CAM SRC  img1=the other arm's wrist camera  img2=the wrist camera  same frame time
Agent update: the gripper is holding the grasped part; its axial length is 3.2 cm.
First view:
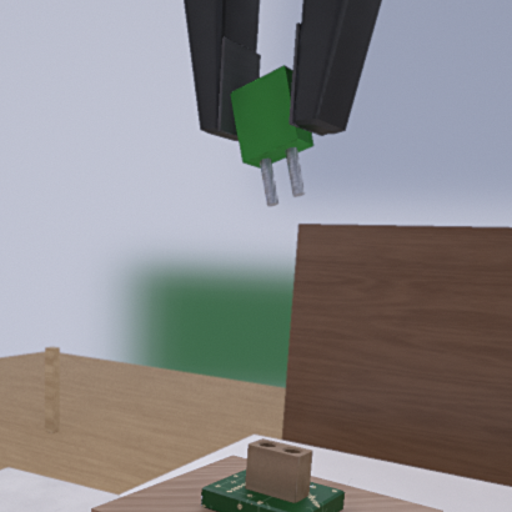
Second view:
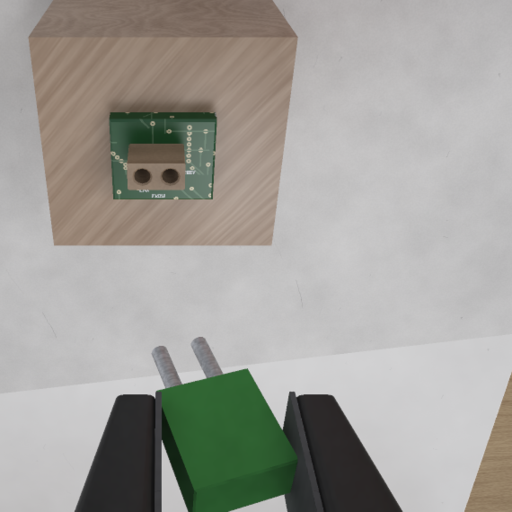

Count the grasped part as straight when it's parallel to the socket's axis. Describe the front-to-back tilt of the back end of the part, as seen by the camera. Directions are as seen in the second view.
Leaning away from the camera
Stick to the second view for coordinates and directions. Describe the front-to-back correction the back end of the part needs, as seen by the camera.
Leaning toward the camera
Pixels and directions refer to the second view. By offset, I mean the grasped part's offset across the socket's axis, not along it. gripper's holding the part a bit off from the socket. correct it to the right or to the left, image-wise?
to the left
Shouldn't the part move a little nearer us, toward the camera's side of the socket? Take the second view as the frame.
Yes
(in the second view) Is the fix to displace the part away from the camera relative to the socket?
No
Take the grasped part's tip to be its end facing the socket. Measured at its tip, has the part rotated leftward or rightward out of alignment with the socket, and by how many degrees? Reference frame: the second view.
Leftward, 18°
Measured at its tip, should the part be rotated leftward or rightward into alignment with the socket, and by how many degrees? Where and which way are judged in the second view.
Rightward, 18°
